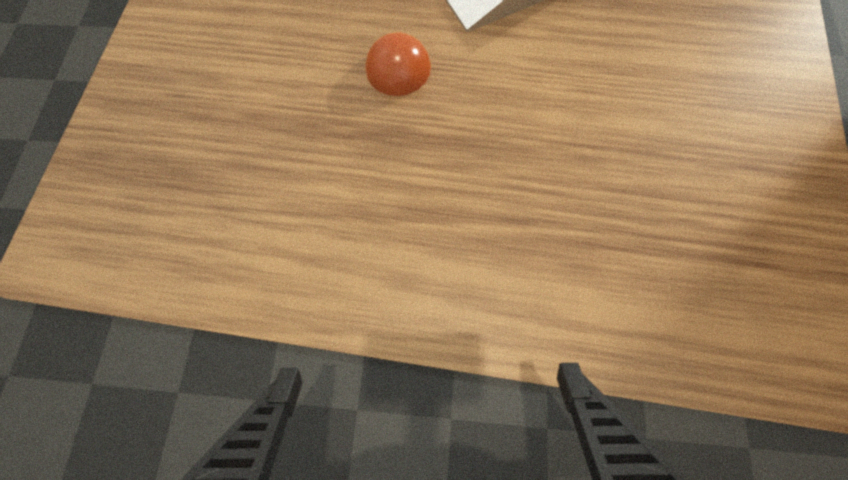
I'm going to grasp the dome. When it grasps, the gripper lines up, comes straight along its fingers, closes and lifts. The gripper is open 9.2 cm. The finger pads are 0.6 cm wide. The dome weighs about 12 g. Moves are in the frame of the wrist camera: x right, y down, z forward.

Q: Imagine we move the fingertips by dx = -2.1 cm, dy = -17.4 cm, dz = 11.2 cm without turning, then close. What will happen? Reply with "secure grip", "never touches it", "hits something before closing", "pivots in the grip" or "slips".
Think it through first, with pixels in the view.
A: Open fingertips: [320, 41] and [466, 35]
Their height above the table: 1.6 cm
Way in: clear.
The fingers overlap it by 1.2 cm from their tips.
They meet a corner or a slope.
That's too steep for friction to hold.
Answer: slips

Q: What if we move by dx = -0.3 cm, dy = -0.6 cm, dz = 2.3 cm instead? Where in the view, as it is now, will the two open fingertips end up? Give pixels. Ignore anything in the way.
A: [309, 343] and [531, 339]

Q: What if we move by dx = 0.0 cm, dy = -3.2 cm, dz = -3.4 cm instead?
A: [265, 300] and [597, 292]
